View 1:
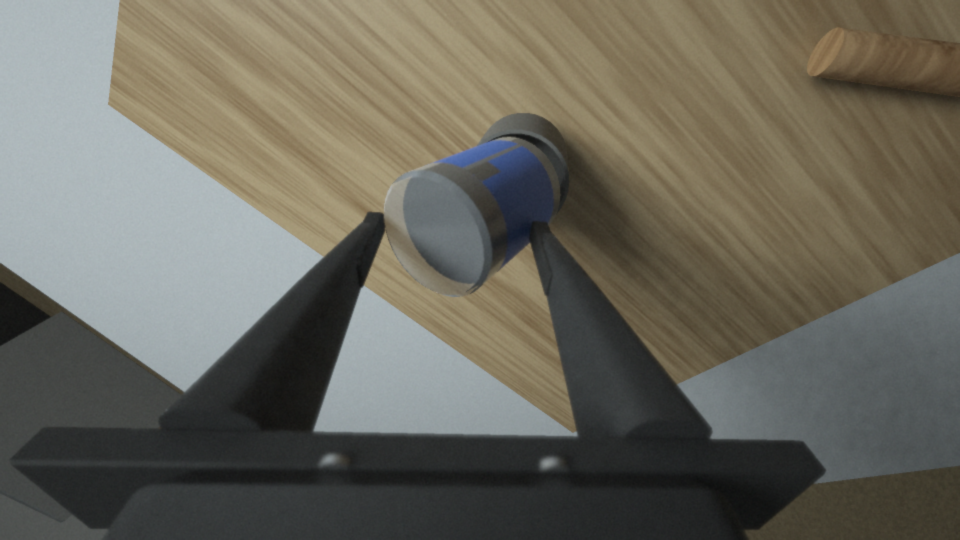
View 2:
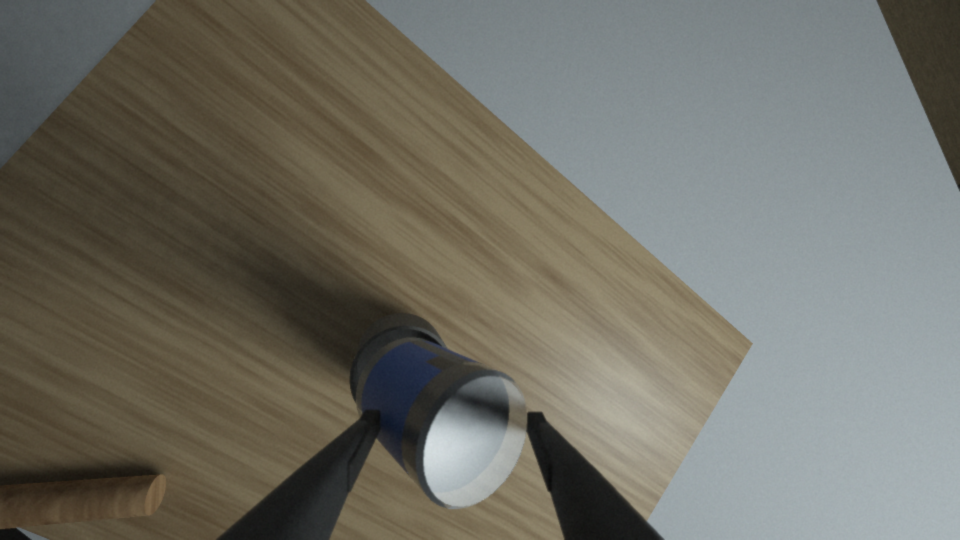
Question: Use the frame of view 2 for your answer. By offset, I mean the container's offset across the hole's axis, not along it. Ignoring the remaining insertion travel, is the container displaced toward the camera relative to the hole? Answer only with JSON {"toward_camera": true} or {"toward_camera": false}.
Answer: {"toward_camera": false}
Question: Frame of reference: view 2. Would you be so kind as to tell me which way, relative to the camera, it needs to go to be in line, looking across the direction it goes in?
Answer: Toward the camera
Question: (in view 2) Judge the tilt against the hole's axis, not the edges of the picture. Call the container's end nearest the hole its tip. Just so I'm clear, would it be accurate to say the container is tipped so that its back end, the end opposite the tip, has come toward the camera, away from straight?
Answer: No
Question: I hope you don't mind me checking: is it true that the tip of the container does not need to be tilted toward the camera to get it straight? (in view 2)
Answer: Yes
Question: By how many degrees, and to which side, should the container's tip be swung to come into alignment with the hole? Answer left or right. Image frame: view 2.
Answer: 22 degrees, right
